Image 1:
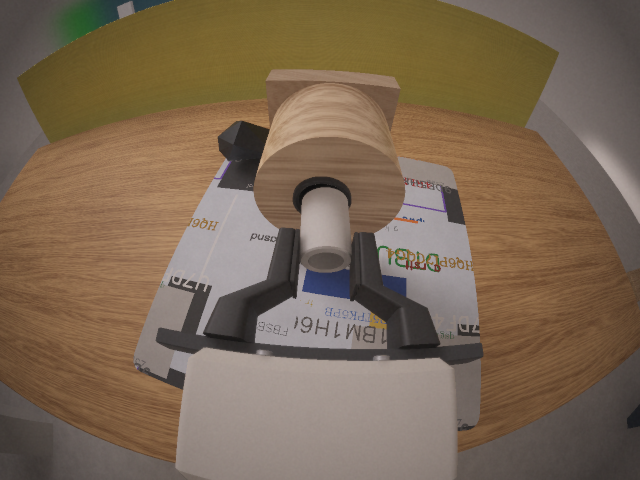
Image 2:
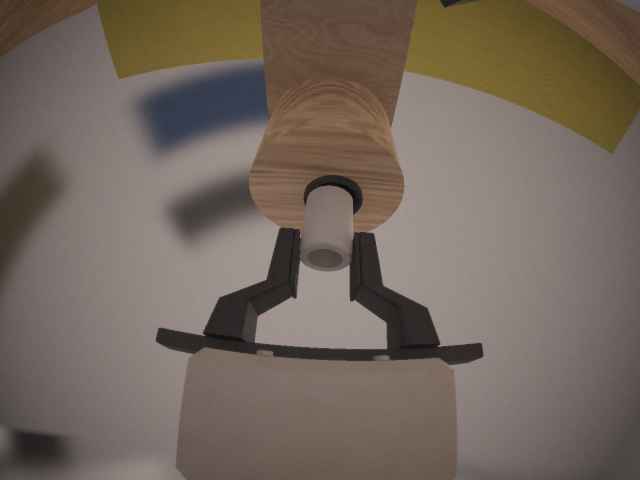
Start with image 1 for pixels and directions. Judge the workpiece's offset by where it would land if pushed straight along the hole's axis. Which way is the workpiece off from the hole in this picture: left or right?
right

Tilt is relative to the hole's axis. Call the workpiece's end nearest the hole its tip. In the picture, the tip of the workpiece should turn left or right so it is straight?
right
